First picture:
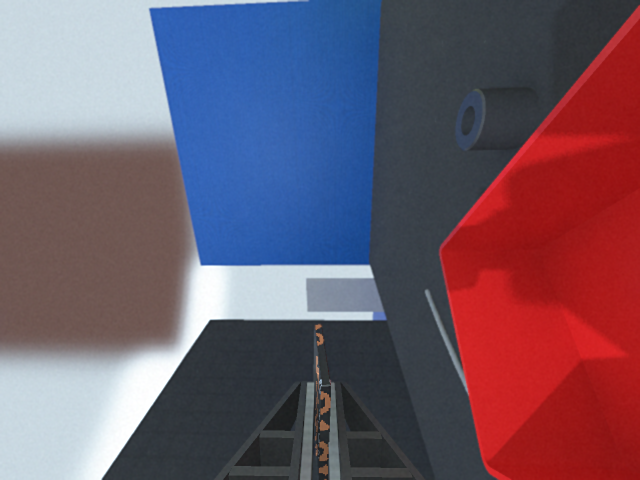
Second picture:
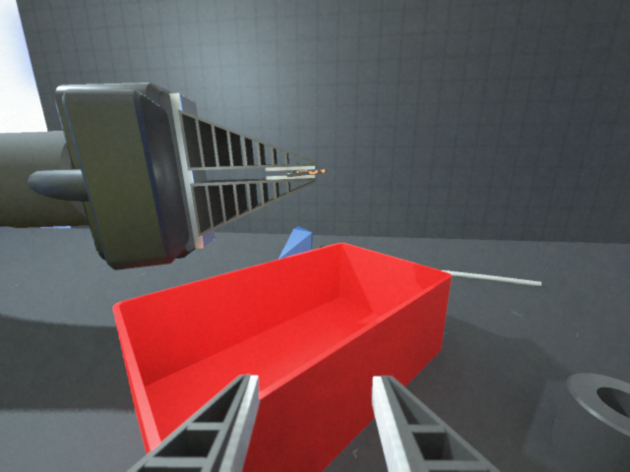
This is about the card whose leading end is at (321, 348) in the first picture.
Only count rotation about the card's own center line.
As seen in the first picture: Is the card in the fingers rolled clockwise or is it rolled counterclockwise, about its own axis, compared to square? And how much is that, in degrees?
Counterclockwise, 5 deg
